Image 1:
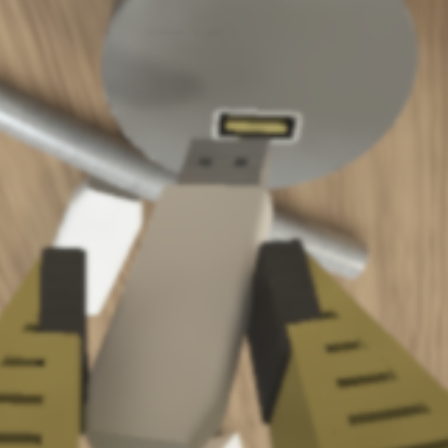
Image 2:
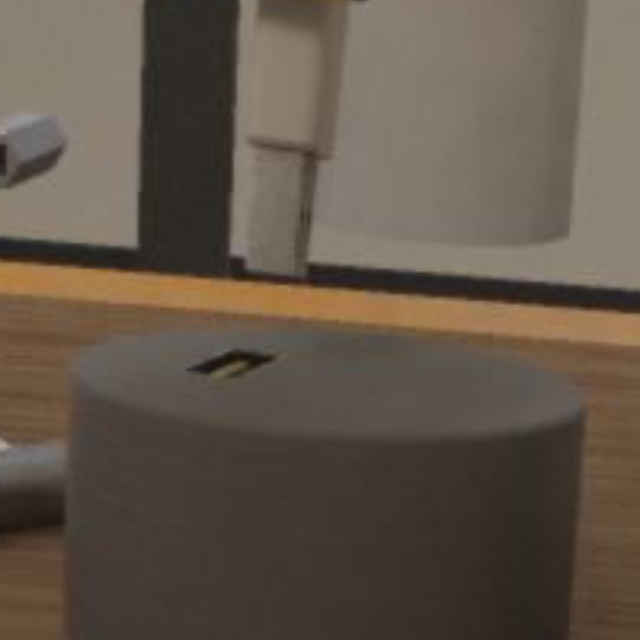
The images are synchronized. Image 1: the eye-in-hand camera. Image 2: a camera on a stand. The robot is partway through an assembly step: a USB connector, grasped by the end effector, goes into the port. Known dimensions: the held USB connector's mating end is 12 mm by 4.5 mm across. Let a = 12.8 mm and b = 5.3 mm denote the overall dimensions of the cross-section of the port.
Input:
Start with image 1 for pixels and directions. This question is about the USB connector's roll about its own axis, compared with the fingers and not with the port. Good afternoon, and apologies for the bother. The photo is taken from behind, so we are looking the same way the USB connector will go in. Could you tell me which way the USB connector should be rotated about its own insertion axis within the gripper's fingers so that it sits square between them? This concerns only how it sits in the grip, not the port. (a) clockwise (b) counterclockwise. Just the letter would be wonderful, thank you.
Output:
a
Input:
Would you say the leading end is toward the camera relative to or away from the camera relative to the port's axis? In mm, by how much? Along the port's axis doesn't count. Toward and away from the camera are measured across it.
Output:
2.7 mm toward
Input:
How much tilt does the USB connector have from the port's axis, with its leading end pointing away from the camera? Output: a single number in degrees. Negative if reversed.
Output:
1
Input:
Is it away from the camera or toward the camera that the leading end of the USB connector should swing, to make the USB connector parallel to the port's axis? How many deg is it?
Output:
1° toward
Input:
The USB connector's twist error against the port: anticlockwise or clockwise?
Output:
The twist error is anticlockwise.
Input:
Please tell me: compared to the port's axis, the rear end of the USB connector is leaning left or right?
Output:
Left
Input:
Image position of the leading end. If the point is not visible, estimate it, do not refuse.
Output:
(231, 148)
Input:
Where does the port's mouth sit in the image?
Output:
(256, 126)
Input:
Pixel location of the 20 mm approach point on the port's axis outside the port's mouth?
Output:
(259, 214)
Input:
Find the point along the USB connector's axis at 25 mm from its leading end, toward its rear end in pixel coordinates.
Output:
(196, 269)
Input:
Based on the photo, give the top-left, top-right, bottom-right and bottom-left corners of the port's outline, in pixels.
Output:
(218, 111), (298, 115), (293, 140), (215, 136)
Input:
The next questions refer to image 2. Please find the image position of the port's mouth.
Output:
(234, 363)
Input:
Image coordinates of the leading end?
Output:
(275, 275)
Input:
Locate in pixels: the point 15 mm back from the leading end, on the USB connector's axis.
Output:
(292, 120)
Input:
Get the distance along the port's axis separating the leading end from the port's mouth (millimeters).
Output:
8.3
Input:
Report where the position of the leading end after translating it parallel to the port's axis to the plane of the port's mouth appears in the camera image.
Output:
(272, 359)
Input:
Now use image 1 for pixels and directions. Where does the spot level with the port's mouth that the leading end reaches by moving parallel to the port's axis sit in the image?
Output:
(231, 114)
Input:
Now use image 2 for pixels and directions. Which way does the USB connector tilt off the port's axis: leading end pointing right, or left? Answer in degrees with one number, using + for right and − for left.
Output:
-4
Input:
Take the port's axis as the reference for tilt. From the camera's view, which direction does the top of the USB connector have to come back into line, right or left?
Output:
Left
